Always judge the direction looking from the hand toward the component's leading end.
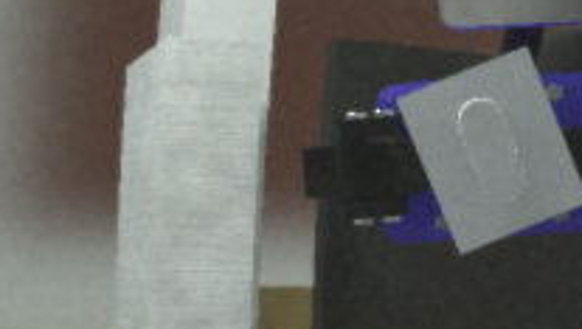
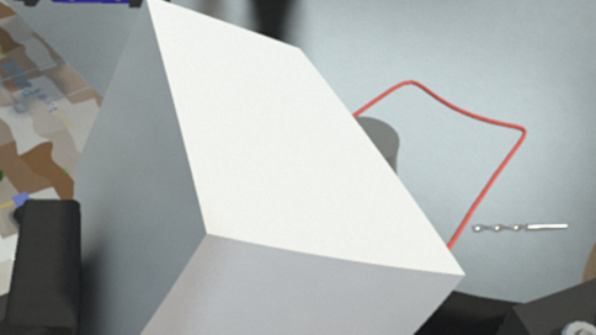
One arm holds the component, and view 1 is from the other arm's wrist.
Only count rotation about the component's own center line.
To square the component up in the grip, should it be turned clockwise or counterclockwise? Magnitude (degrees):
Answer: counterclockwise, 19°
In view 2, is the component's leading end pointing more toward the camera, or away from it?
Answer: away
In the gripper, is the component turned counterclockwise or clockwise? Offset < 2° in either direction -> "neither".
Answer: clockwise
